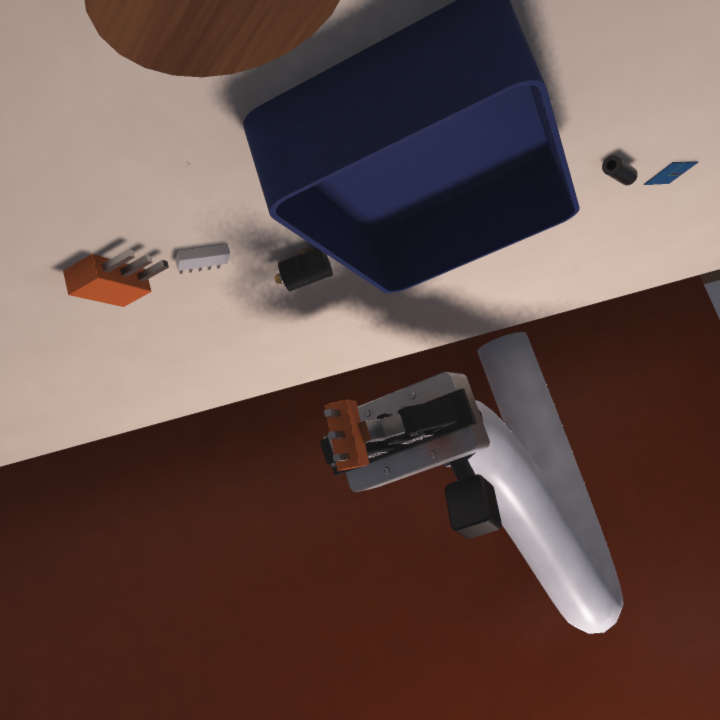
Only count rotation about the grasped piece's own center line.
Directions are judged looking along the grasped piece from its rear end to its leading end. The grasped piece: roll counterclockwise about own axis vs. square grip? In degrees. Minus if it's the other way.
7.4
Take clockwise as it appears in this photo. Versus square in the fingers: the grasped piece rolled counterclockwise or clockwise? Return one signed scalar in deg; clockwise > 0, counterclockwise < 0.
7.4
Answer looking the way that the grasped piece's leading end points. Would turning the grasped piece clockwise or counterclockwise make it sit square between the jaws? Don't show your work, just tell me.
Clockwise
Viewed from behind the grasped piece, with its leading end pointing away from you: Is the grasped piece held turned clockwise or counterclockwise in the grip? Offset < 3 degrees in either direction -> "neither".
Counterclockwise
